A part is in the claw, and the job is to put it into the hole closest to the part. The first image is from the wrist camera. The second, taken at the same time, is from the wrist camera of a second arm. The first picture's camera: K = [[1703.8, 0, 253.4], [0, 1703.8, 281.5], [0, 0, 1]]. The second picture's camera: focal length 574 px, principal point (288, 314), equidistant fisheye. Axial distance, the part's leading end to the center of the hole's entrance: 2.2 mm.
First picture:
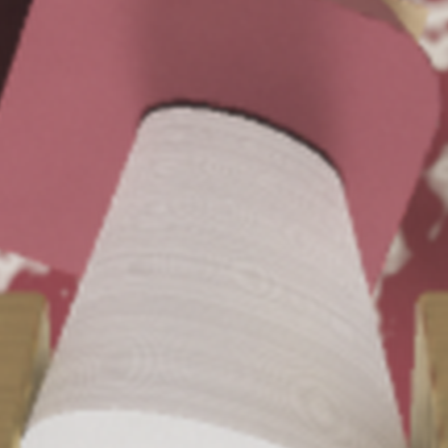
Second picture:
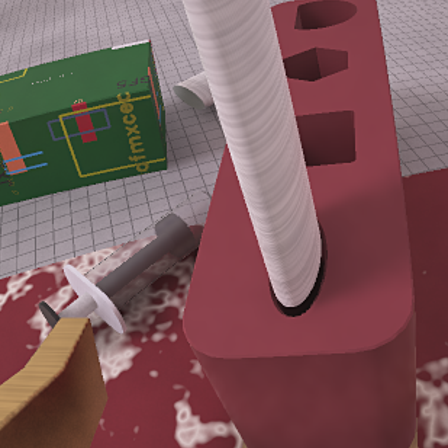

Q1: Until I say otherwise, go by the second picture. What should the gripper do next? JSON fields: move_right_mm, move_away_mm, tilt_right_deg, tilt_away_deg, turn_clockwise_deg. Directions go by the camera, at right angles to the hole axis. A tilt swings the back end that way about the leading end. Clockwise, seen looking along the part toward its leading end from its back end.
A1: {"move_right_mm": 0.1, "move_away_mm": 0.2, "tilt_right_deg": 0, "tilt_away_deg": 0, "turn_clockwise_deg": 0}
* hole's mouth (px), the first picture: (240, 155)
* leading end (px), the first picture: (241, 159)
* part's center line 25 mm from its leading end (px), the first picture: (240, 199)
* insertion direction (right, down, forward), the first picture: [0.00, -0.25, 0.97]
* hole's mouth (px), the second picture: (298, 260)
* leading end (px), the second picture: (296, 254)
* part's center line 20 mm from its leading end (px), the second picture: (276, 176)
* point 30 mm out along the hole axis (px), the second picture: (267, 140)
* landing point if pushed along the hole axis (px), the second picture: (297, 261)
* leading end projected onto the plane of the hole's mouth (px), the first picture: (242, 156)
